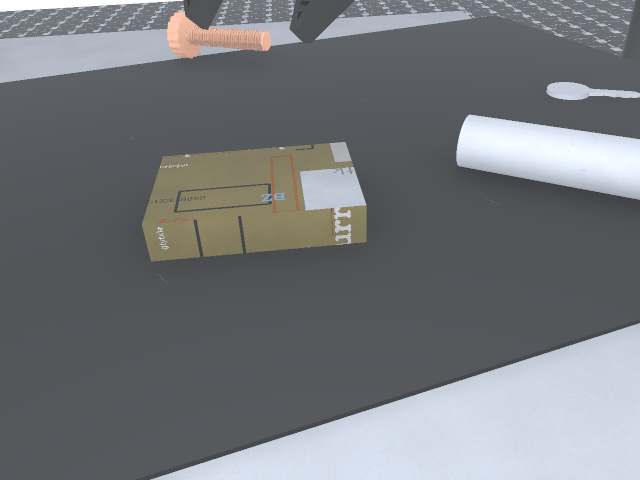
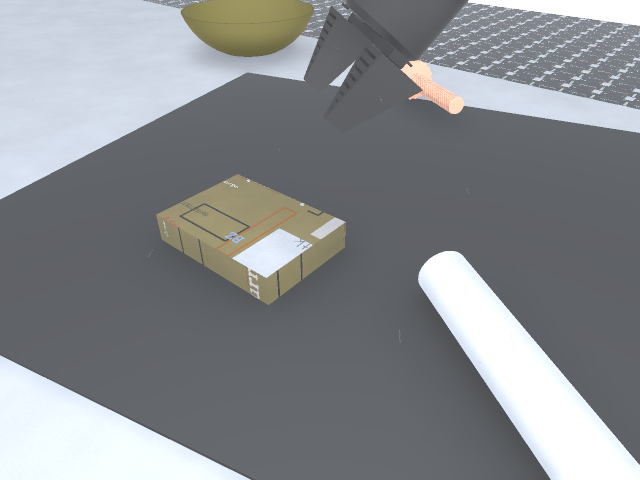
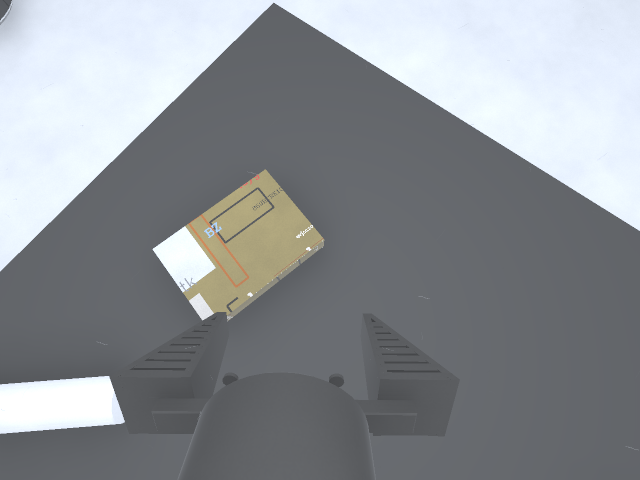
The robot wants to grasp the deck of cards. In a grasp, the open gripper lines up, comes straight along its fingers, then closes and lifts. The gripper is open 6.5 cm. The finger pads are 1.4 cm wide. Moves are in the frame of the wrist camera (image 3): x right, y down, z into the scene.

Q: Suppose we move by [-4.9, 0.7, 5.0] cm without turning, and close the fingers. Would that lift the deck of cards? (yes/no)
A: no

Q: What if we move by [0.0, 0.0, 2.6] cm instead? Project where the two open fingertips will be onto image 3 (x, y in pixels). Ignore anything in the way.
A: [240, 312] and [355, 313]

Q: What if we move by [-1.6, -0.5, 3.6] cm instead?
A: [216, 299] and [326, 301]

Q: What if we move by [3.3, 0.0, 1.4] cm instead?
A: [298, 316] and [421, 318]

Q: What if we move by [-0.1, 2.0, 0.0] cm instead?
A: [225, 364] and [358, 366]
